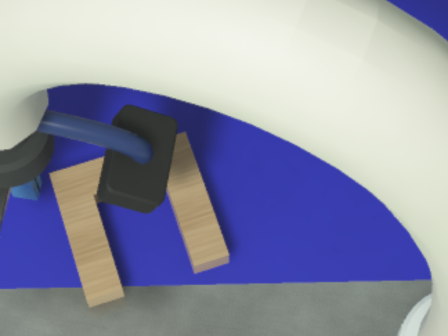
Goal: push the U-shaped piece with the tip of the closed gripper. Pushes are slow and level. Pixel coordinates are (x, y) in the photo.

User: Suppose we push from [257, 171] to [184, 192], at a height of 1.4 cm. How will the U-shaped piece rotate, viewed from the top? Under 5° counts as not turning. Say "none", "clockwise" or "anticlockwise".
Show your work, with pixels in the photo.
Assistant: In the photo, it goes mostly left.
The center of mass is at [135, 208].
The push's line passes through the center of mass.
Pushing left, through the center of mass, slides it with almost no turn.
Answer: none
